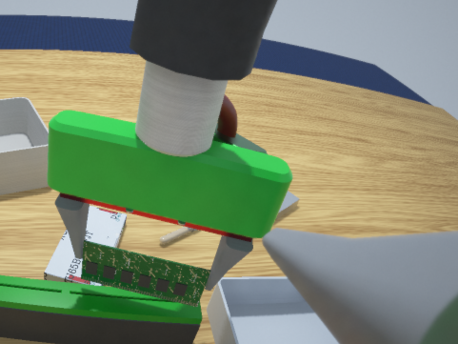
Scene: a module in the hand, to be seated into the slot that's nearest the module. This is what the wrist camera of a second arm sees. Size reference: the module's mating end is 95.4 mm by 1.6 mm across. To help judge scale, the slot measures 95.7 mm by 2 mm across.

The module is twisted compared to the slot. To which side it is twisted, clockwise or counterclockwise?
Clockwise
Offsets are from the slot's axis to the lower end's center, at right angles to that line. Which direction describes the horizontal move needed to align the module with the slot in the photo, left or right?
Left
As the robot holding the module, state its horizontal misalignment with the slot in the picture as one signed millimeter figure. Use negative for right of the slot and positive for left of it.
-7 mm
